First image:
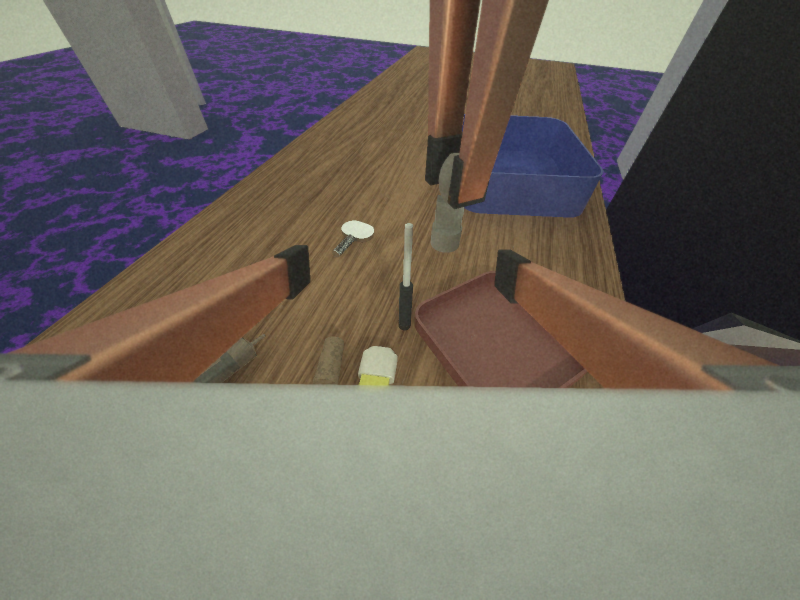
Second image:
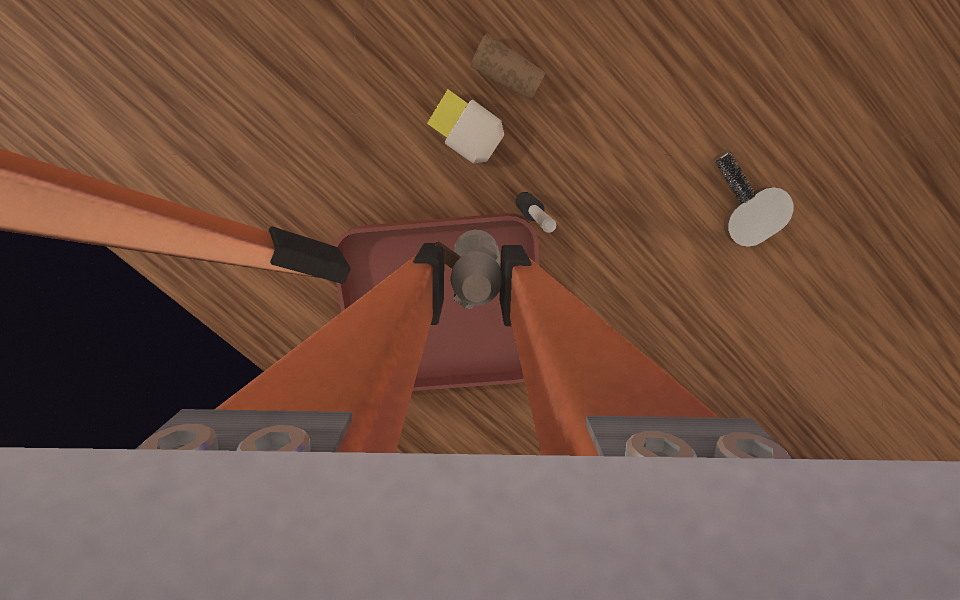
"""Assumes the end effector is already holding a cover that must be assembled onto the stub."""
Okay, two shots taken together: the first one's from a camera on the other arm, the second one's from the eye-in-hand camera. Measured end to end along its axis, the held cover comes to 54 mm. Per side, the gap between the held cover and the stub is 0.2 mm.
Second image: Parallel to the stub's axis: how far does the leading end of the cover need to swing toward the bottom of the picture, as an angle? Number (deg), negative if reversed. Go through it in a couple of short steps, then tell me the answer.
Leading end at (476, 252)
50 mm back along its center line: (476, 284)
If it were straight, that would be at (473, 284)
The difference has a component of 0.3 px toward the bottom of the picture
At about 3.4 px/mm, that's 0.3 / 3.4 = 0.1 mm
Its tail end leans asin(0.1 / 50) = 0° that way
Answer: 0
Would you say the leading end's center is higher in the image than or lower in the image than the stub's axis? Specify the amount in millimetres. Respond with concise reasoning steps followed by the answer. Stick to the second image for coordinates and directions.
Leading end at (476, 252), stub at (549, 225)
Gap along the axis ≈ 2.0 mm
Pushed straight on, it lands at (476, 251)
Its miss has a component of 25.3 px toward the bottom of the picture
Scale that way ≈ 2.58 px/mm
Offset = 25.3 / 2.58 = 9.8 mm
Answer: Lower, 9.8 mm
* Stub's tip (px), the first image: (409, 224)
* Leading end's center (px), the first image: (444, 243)
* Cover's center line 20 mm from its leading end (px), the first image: (448, 215)
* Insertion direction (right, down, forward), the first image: [-0.03, 0.67, 0.74]
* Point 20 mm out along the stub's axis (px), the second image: (557, 233)
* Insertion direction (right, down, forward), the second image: [0.01, -0.28, 0.96]
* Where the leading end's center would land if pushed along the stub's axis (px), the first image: (444, 246)
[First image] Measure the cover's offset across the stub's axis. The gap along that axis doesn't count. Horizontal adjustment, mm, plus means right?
-23.4 mm
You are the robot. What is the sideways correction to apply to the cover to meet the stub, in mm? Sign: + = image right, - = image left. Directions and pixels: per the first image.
-23.4 mm
